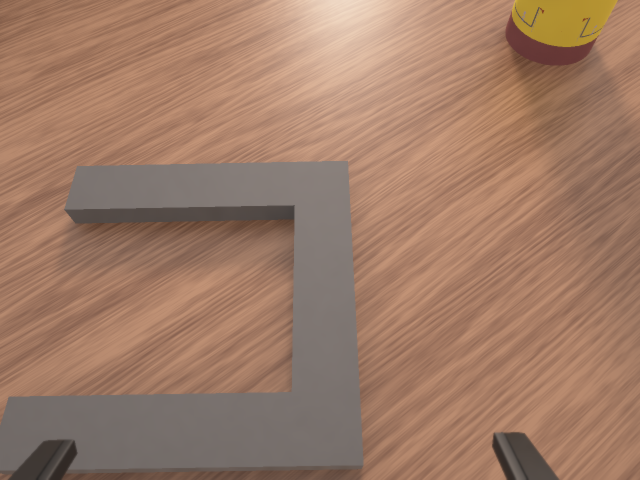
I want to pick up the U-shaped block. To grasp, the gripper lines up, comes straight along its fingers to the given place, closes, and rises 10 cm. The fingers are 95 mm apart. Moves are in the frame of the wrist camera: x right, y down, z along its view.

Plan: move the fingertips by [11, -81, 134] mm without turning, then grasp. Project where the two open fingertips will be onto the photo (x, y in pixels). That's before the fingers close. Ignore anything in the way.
[230, 172] and [422, 168]

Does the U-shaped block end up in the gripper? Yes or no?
No

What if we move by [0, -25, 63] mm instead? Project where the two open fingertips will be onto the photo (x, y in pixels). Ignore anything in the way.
[163, 301] and [430, 296]

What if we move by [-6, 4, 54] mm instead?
[136, 392] and [418, 388]
